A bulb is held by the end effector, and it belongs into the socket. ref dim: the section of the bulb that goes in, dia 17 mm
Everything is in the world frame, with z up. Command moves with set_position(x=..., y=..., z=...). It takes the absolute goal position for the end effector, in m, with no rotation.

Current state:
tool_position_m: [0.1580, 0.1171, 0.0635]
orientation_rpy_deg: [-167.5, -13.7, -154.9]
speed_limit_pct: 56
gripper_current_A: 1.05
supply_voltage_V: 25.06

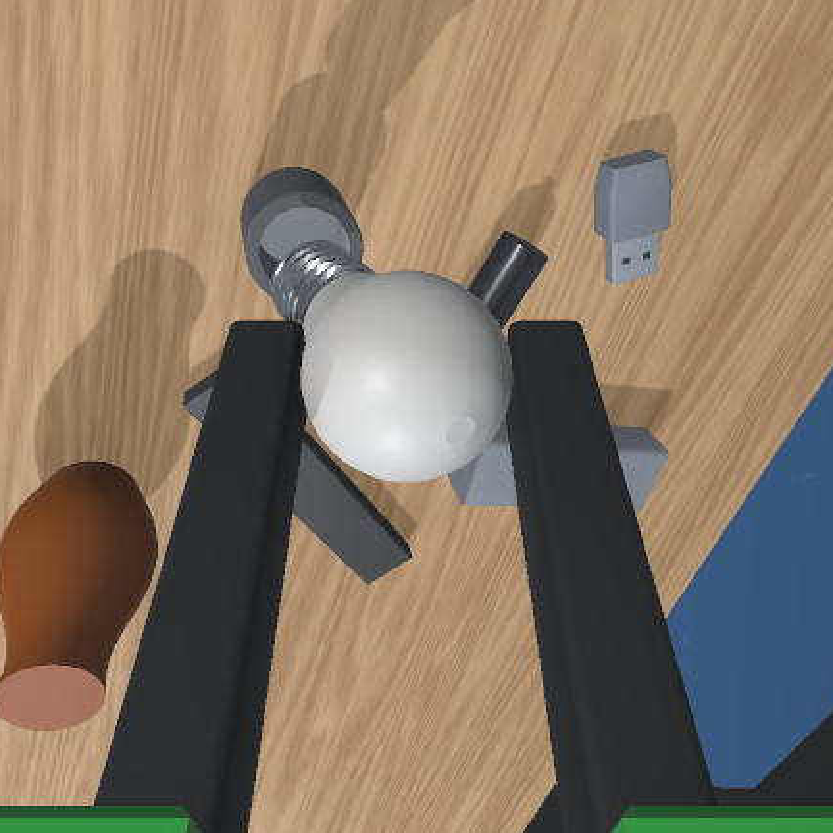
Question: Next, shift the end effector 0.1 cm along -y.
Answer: set_position(x=0.1580, y=0.1161, z=0.0635)
